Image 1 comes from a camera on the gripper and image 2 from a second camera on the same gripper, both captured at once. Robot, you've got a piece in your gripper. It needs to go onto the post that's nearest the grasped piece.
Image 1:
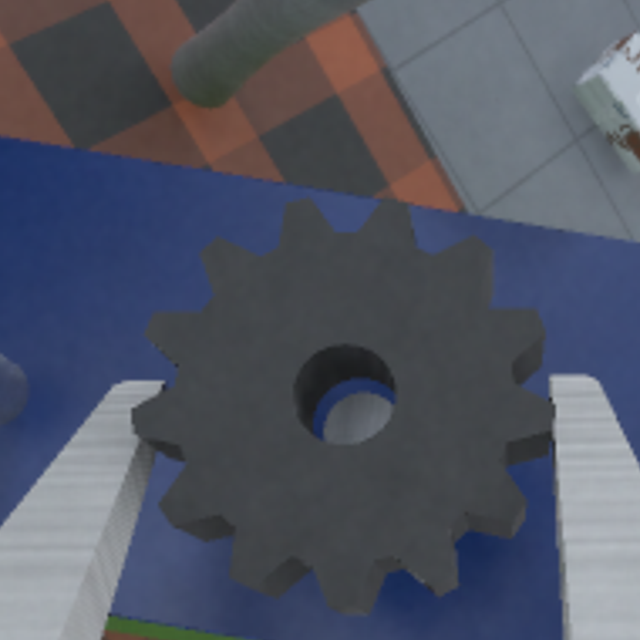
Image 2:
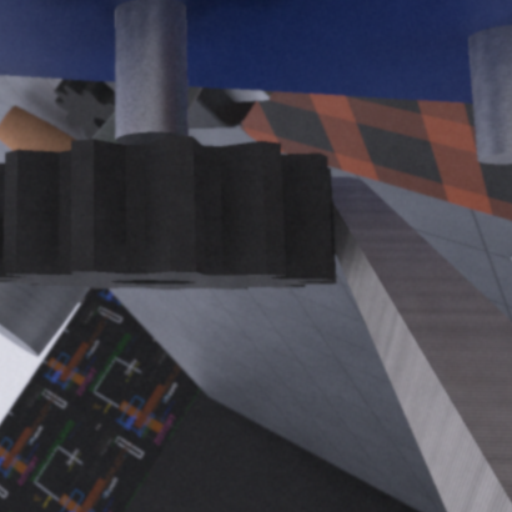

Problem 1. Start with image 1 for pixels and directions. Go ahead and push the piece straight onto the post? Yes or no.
Yes. It's lined up and straight, so push it straight on.
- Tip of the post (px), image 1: (363, 431)
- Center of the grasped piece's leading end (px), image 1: (360, 423)
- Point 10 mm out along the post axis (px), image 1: (355, 415)
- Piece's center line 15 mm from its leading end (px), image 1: (346, 398)
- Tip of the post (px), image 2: (152, 139)
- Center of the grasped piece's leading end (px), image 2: (152, 171)
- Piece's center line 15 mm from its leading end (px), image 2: (153, 268)
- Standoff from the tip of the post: 5.0 mm
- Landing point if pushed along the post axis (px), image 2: (151, 139)
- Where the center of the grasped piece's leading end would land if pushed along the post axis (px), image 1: (364, 431)

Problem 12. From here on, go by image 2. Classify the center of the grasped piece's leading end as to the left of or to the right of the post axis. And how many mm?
Left, 0.1 mm
